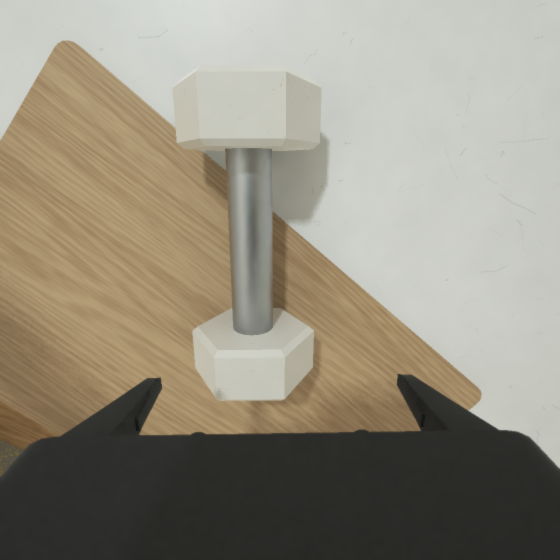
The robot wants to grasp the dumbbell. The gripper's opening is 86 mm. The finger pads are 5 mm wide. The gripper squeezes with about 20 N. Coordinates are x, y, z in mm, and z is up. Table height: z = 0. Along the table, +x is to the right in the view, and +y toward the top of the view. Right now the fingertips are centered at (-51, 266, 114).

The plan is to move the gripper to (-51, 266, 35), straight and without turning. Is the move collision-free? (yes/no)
yes
